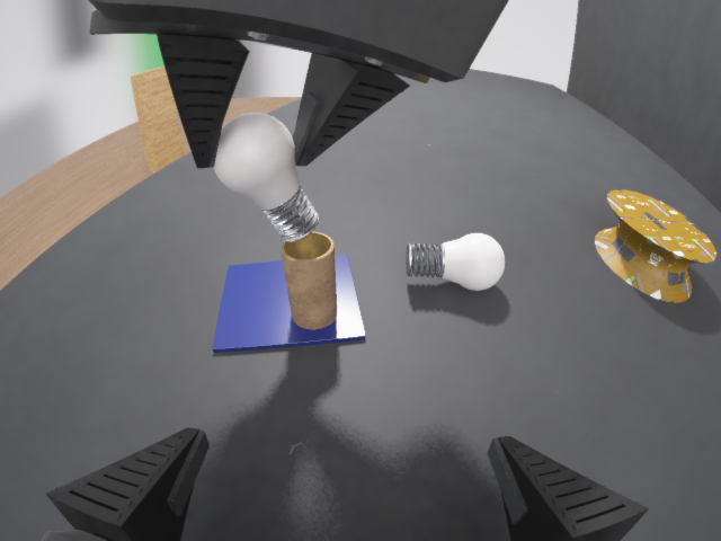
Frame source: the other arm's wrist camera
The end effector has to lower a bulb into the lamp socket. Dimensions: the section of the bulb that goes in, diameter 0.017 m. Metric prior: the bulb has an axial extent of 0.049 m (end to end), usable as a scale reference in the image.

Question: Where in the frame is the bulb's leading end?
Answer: (300, 228)
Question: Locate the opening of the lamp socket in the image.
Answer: (307, 245)
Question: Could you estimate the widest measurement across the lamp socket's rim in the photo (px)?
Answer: 47 px
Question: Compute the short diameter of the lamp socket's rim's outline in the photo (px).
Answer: 26 px
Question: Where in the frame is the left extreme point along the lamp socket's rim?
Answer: (283, 247)
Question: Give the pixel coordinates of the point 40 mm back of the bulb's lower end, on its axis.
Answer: (246, 142)
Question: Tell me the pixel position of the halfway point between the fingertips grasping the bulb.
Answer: (252, 161)
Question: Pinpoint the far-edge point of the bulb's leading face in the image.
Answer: (299, 217)
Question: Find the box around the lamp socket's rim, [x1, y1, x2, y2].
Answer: [283, 232, 330, 259]
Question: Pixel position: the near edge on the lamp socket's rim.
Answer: (308, 259)
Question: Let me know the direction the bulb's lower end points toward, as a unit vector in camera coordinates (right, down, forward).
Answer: [0.38, 0.65, 0.66]
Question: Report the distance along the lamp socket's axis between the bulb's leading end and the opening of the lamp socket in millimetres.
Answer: 5.6 mm
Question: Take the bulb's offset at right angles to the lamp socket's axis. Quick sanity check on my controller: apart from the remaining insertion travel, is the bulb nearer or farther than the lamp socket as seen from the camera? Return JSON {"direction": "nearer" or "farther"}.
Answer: {"direction": "farther"}
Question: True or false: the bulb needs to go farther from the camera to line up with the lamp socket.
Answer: False
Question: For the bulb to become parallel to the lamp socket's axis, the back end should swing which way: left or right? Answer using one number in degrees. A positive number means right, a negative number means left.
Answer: +23
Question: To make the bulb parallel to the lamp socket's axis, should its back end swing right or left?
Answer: right
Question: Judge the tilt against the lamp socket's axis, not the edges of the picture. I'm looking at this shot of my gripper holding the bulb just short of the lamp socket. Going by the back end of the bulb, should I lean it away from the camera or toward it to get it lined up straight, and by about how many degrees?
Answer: Away from the camera, 3°
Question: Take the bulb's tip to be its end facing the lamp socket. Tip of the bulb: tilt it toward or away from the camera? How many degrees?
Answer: Toward, 3°
